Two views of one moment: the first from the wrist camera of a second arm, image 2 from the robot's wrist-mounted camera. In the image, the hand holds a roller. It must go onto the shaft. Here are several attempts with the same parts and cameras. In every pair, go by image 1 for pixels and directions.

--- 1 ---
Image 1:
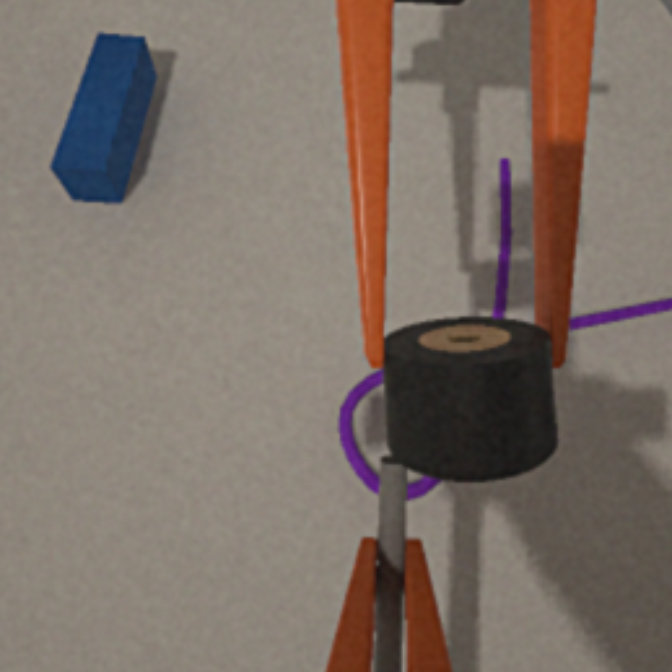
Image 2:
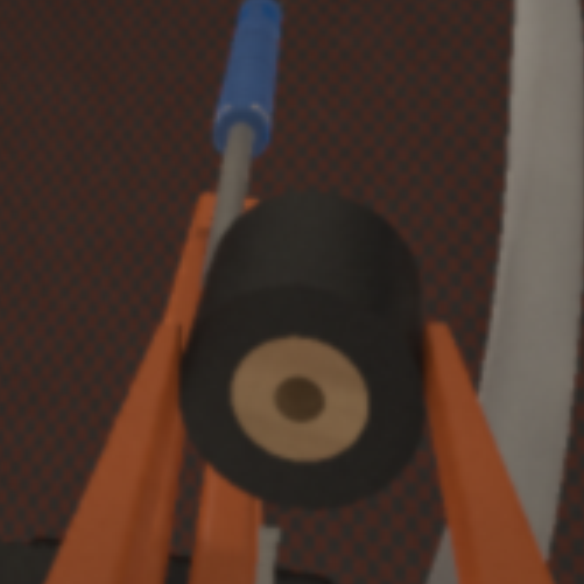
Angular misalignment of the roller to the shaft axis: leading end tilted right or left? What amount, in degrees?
5° right
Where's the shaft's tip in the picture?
(394,459)

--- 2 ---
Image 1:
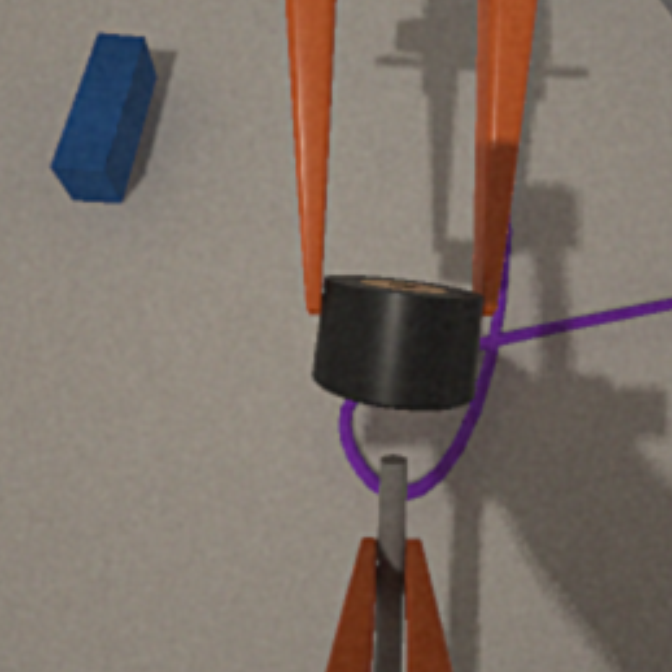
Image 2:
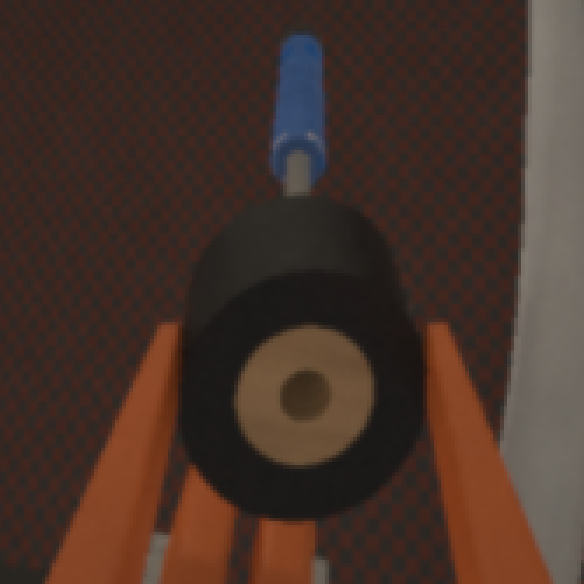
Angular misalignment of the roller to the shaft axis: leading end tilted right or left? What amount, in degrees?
5° left
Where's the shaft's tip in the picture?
(394,459)

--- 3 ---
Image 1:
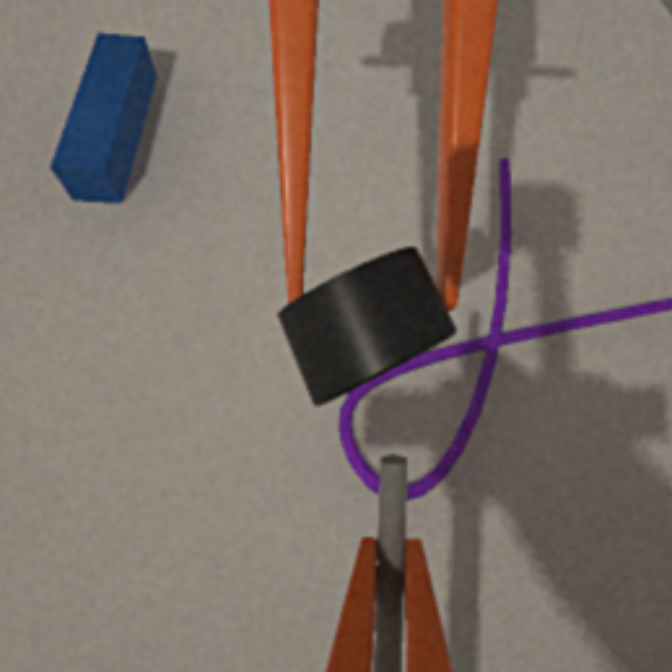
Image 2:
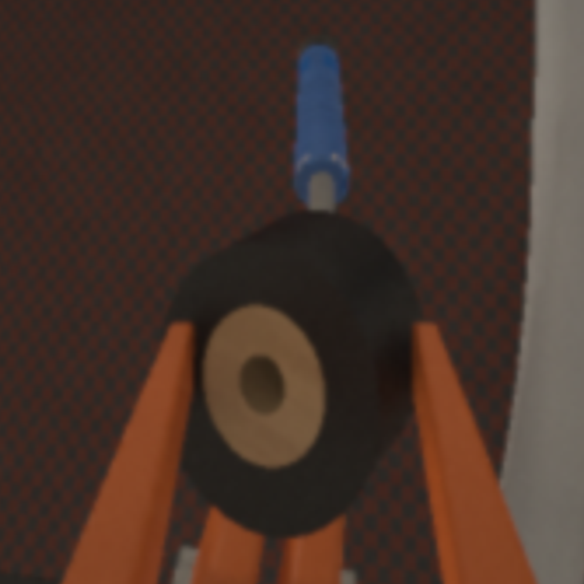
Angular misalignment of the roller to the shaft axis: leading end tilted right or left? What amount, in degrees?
28° right
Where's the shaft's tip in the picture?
(394,459)

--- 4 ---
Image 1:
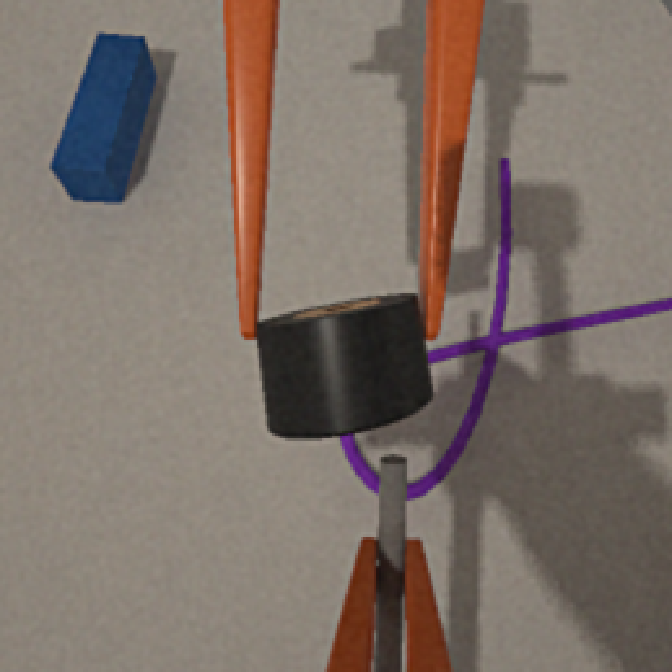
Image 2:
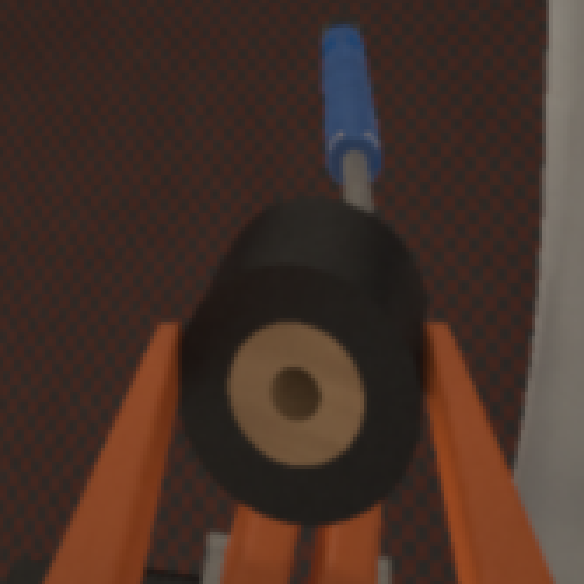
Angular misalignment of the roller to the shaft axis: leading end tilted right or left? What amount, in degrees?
11° right
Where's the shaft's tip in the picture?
(394,459)

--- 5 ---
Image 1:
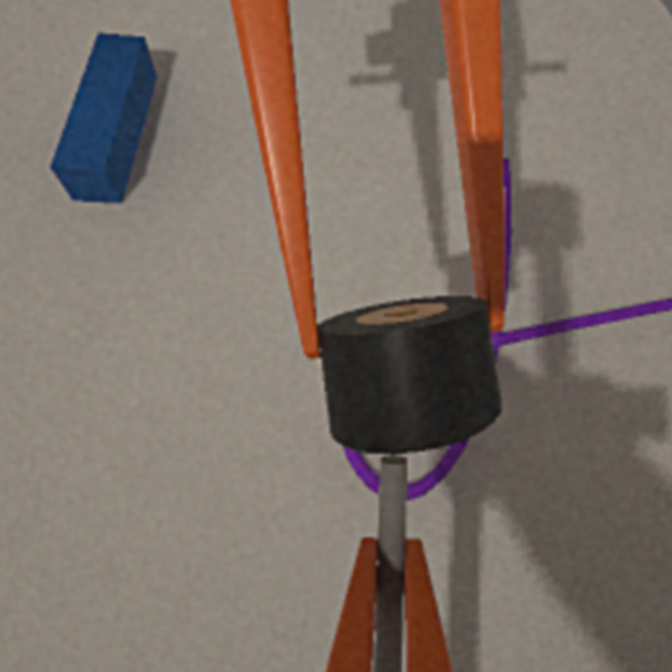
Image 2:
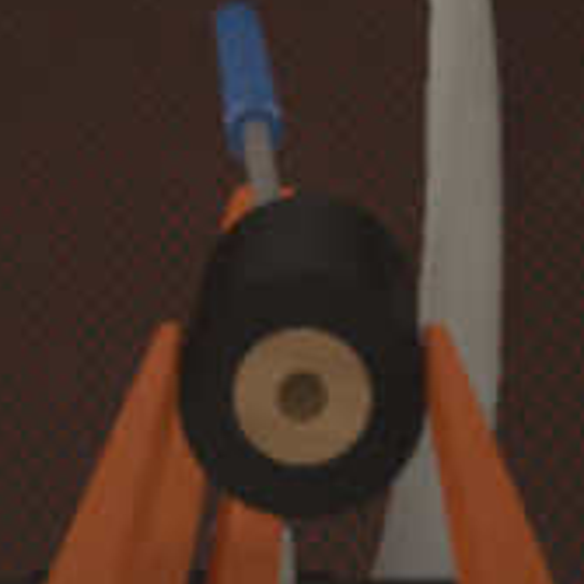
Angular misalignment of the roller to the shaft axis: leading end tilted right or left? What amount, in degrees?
10° right
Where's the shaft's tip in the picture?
(394,459)

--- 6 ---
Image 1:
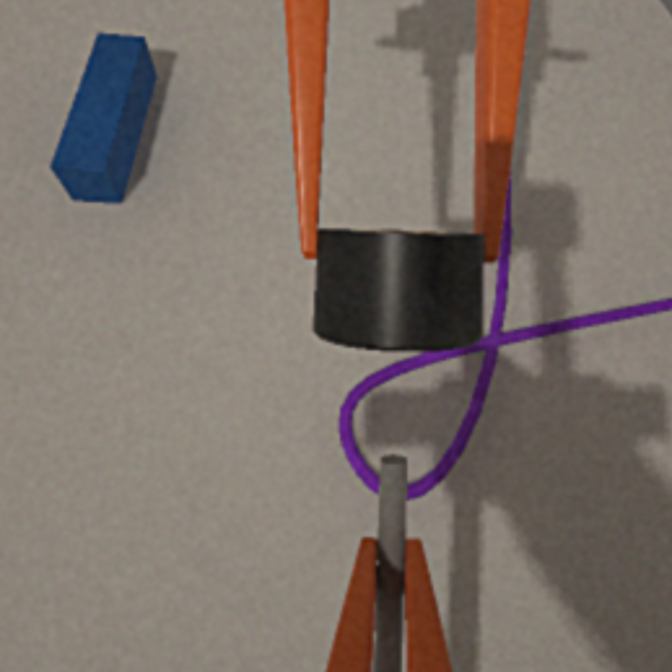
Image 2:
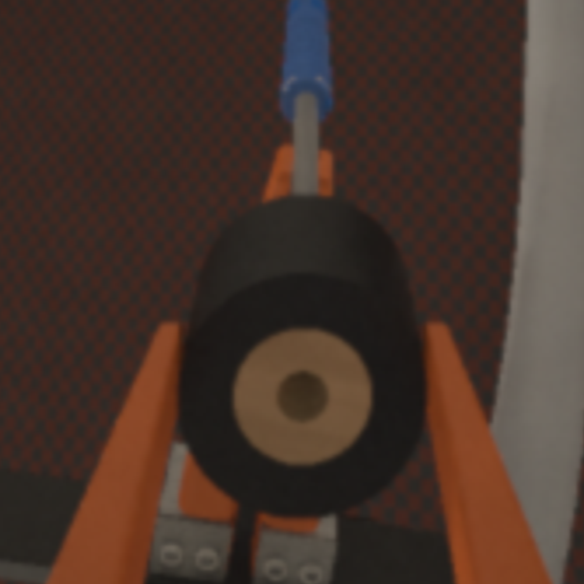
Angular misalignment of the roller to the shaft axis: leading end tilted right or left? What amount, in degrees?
0°
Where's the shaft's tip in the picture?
(394,459)
